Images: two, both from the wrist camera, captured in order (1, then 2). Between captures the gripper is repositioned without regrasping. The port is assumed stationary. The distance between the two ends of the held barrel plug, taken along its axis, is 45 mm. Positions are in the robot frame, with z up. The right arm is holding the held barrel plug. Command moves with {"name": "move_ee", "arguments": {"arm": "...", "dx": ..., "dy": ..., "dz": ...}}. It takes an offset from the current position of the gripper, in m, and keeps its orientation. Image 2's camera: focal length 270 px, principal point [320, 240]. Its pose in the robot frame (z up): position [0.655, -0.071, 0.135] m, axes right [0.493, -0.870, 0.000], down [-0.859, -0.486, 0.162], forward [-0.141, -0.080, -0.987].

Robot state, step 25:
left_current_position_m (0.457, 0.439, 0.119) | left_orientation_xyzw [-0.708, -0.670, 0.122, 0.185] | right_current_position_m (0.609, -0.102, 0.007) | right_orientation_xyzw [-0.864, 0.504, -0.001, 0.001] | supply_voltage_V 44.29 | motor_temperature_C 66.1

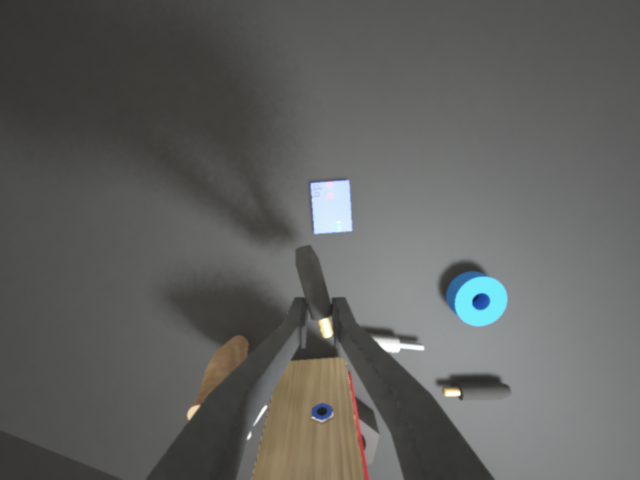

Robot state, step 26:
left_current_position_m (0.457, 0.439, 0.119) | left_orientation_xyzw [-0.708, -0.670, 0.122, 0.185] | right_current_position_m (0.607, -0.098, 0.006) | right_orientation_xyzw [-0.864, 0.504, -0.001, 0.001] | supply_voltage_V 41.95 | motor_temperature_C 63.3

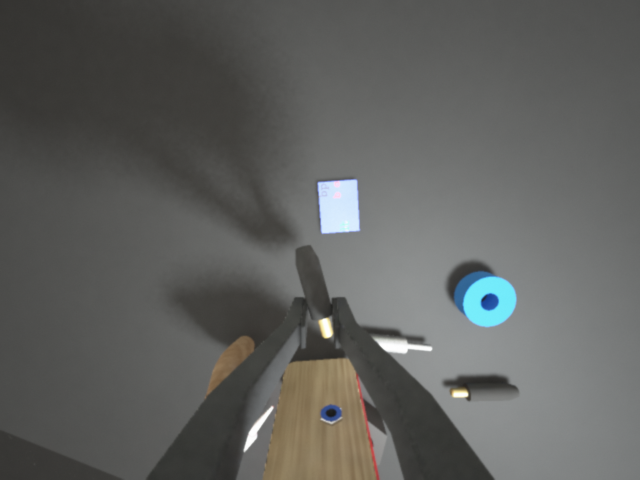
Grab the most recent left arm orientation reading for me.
[-0.708, -0.670, 0.122, 0.185]
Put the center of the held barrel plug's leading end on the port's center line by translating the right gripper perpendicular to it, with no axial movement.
{"name": "move_ee", "arguments": {"arm": "right", "dx": -0.001, "dy": 0.001, "dz": 0.000}}
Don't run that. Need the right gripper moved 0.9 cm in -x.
{"name": "move_ee", "arguments": {"arm": "right", "dx": -0.009, "dy": 0.000, "dz": 0.000}}
